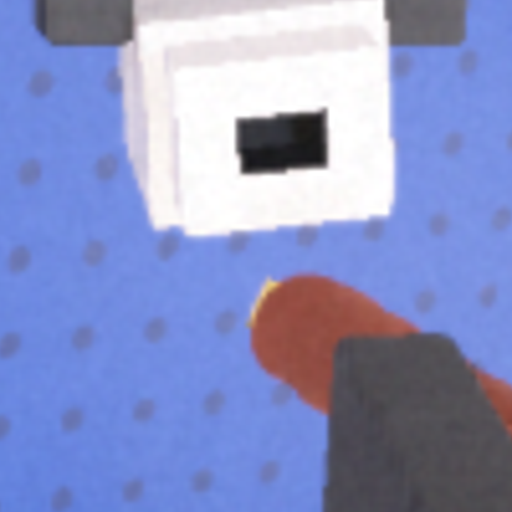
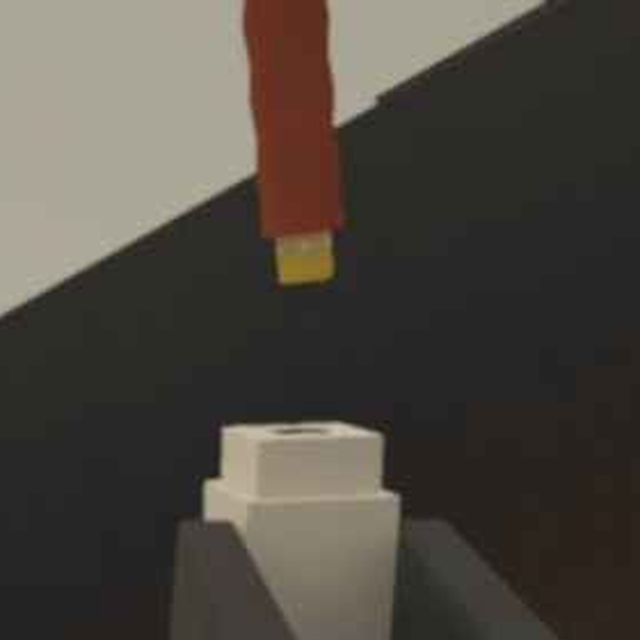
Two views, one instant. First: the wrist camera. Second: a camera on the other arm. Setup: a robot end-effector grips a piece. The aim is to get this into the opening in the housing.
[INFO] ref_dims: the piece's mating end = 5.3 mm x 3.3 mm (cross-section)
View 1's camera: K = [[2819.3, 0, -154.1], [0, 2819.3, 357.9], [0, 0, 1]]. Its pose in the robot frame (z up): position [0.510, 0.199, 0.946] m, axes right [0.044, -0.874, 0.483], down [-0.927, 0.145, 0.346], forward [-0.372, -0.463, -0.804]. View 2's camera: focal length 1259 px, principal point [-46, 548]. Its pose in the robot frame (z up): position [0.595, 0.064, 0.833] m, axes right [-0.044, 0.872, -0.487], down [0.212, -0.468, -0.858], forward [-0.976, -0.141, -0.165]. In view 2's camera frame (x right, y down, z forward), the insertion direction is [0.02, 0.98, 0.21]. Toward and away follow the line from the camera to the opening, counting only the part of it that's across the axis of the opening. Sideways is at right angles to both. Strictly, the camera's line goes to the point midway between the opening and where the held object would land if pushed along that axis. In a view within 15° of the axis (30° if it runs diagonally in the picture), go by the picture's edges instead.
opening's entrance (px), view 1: [282, 143]
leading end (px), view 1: [292, 316]
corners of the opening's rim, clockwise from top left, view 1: [237, 120], [325, 110], [327, 165], [240, 175]
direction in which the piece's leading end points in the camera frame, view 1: [-0.17, -0.24, 0.96]
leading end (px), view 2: [306, 278]
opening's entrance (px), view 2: [300, 431]
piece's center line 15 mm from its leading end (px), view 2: [295, 141]
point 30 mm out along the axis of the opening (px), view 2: [310, 149]
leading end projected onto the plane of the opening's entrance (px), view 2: [301, 424]
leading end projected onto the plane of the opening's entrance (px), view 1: [252, 228]

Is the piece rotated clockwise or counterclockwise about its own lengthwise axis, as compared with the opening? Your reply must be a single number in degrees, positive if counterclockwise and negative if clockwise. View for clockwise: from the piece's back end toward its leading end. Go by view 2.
-31.4

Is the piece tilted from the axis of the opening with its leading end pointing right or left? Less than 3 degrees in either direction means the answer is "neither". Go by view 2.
right

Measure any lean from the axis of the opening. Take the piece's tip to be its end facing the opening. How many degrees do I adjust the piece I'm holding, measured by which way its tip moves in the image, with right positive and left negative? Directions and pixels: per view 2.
-6.5°

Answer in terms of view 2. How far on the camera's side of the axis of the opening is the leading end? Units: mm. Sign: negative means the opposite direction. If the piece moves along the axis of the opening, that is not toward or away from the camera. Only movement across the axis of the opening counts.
-6

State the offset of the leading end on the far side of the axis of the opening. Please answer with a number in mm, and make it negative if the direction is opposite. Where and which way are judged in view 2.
6

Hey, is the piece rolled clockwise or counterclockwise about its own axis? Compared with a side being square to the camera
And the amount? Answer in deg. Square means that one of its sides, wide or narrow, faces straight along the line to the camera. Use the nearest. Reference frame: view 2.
10.4 degrees clockwise

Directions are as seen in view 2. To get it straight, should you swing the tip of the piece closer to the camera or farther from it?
closer

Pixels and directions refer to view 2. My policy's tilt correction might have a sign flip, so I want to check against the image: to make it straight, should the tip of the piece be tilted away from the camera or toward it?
The tip should be tilted toward the camera.
